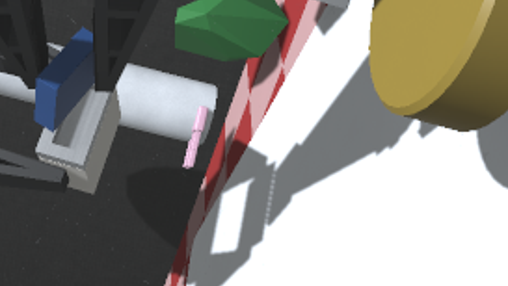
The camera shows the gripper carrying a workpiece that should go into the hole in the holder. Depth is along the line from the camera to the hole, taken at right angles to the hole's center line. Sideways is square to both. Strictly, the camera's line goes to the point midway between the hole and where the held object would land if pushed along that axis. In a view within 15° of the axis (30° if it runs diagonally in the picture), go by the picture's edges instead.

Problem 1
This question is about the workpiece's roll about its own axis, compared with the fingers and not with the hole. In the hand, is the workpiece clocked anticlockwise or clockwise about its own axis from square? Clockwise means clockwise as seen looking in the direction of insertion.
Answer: Clockwise
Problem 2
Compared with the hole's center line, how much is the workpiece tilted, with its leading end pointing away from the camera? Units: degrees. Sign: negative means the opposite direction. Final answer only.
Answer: -3
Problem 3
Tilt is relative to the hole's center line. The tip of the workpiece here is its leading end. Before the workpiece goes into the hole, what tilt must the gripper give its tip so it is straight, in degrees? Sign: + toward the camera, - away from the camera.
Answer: -3°
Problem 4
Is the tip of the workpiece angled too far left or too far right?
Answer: Too far left
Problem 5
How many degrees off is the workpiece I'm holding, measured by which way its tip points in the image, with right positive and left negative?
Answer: -13°
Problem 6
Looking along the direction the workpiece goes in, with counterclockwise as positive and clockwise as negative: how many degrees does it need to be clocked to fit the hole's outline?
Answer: 14°
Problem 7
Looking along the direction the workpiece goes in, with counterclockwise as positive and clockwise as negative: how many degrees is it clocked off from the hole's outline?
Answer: -14°
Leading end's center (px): [64, 101]
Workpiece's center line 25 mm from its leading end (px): [69, 58]
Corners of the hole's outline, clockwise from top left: [76, 79], [98, 86], [74, 149], [51, 143]
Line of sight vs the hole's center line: 25°
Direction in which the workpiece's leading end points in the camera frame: [-0.21, 0.54, 0.82]
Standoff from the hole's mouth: 12 mm
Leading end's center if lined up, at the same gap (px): [70, 99]
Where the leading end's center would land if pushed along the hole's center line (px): [70, 116]
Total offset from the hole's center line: 2 mm
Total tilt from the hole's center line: 14°
